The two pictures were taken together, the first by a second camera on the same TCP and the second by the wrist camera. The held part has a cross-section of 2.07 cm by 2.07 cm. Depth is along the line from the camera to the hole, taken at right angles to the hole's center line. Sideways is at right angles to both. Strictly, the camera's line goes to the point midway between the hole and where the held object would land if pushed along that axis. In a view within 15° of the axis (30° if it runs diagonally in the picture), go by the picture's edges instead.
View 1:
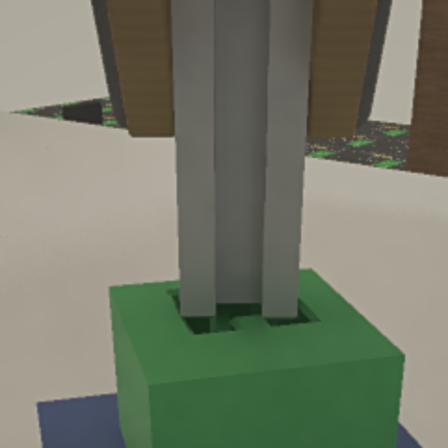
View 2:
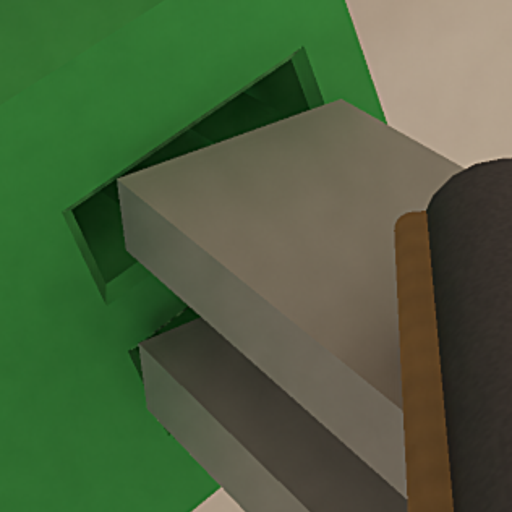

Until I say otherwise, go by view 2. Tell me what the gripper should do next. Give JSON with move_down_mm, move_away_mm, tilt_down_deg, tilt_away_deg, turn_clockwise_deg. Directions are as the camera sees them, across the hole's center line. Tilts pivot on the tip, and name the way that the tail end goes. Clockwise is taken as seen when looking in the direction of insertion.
{"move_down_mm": -0.2, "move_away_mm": 0.5, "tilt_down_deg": -2, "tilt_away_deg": 1, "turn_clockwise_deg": -15}
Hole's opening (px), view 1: (239, 304)
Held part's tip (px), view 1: (238, 297)
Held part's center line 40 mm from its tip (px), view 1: (241, 67)
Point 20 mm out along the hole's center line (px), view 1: (239, 198)
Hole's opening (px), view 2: (235, 241)
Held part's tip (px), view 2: (241, 248)
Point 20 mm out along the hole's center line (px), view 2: (388, 345)
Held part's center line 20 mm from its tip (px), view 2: (387, 362)
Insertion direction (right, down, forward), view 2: [-0.56, -0.21, 0.80]
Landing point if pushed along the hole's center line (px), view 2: (230, 241)
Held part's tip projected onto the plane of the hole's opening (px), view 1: (238, 305)
